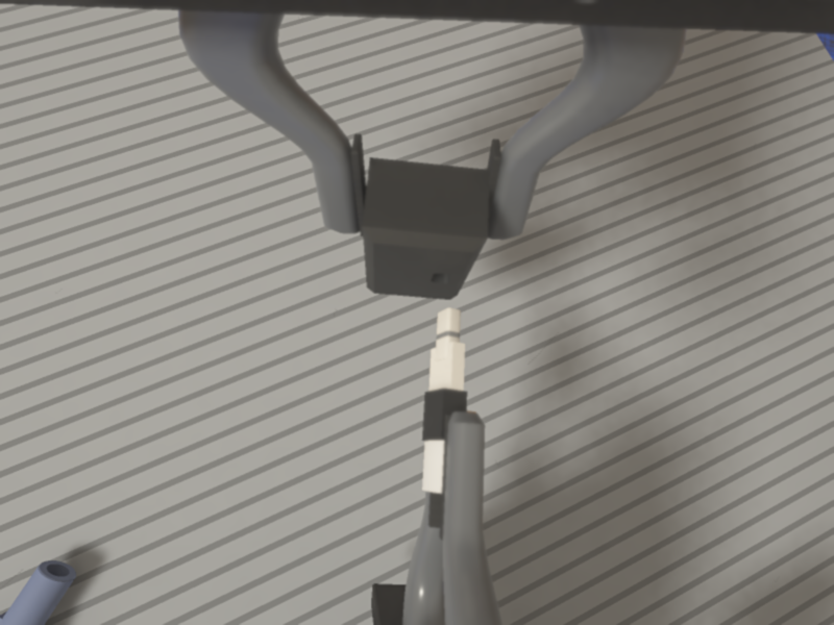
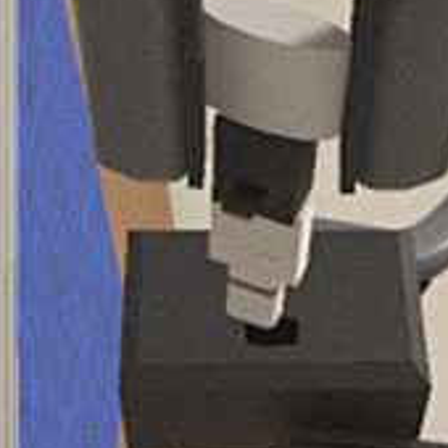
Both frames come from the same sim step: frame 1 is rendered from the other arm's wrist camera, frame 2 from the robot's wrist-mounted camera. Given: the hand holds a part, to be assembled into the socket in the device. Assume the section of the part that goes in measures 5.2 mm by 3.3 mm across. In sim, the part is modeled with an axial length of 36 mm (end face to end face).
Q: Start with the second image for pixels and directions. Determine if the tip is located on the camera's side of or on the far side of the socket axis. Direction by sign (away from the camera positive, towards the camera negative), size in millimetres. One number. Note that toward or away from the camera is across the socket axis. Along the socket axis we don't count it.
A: -2

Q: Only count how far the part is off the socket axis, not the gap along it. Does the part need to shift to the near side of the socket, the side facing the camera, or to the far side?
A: far

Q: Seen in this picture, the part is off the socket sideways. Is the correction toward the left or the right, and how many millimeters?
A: Toward the right, 2 mm

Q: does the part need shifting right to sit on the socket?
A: yes

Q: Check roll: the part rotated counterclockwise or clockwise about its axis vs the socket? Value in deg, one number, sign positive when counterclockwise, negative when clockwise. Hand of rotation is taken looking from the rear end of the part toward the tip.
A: -23

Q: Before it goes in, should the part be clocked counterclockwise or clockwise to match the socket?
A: counterclockwise

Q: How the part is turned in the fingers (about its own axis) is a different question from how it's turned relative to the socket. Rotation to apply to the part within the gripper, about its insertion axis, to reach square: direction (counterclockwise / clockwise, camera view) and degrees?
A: counterclockwise, 20°

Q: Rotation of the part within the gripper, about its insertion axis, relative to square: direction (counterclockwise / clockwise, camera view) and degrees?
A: clockwise, 20°
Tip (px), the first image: (449, 311)
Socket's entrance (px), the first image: (441, 278)
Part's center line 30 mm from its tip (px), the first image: (442, 458)
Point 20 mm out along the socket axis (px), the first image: (436, 371)
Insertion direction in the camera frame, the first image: [0.07, -0.96, 0.28]
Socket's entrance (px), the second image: (272, 331)
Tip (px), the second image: (254, 310)
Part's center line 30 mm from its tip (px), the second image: (270, 83)
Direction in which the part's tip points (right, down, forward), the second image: [-0.07, 0.58, 0.82]
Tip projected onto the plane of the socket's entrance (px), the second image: (253, 349)
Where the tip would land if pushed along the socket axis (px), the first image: (450, 282)
